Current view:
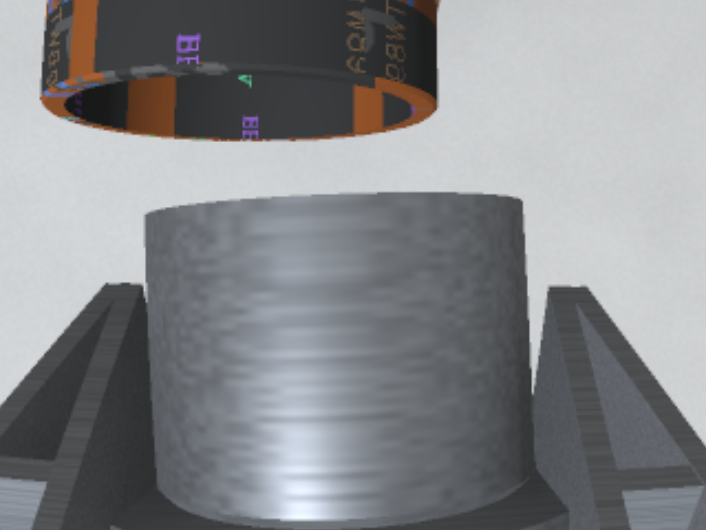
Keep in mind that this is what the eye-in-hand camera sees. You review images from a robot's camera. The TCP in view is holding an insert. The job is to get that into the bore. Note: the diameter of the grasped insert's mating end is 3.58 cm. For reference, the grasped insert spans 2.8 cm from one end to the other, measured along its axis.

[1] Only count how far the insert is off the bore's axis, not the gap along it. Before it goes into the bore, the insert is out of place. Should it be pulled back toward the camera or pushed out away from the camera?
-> Pushed out

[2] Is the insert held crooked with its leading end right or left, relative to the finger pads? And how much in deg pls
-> left, 2.8 deg

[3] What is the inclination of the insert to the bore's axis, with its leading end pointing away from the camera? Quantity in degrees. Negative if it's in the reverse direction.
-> 0.5

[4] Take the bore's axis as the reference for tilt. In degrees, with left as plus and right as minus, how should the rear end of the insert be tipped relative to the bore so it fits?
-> +2.2°

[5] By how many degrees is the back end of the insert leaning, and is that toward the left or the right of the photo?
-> 2.2°, toward the right.
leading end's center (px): (333, 212)
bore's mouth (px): (239, 112)
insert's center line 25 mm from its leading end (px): (345, 473)
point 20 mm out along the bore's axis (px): (237, 309)
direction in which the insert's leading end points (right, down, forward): [-0.05, -0.99, 0.12]
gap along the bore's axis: 11 mm
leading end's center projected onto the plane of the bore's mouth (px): (333, 102)
